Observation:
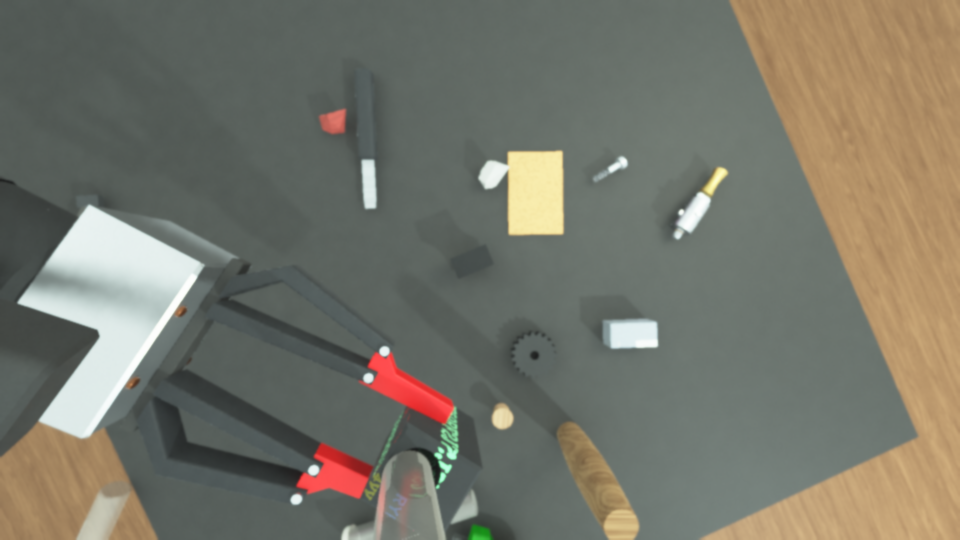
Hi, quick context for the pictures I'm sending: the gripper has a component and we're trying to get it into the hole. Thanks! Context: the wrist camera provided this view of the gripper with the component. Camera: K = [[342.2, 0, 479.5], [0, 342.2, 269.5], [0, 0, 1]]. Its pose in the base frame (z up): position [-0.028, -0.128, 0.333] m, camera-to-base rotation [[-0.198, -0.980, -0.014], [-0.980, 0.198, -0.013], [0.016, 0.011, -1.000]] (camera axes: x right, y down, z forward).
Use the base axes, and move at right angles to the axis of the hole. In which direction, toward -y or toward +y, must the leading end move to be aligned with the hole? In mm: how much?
-y, 4.0 mm
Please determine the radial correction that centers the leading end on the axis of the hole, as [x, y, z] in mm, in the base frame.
[-0.6, -4.0, -0.3]
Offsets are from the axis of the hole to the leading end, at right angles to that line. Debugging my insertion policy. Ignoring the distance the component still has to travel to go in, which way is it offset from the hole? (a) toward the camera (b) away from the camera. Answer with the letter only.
b
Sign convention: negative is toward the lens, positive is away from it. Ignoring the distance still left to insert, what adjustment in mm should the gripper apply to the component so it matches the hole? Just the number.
-1.1
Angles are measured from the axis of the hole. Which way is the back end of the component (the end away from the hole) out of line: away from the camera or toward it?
Toward it
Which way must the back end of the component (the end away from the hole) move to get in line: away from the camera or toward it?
Away from the camera
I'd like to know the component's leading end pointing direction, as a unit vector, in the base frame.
[-0.16, 0.23, -0.96]
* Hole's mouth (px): x=416, y=473
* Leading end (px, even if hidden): x=406, y=476
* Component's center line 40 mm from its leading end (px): x=408, y=522
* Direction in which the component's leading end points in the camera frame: [-0.21, 0.19, 0.96]
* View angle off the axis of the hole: 26 degrees
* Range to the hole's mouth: 18.3 cm
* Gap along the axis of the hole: 1.8 mm
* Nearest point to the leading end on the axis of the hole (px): x=416, y=475
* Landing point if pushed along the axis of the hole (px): x=407, y=474
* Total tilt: 10 degrees
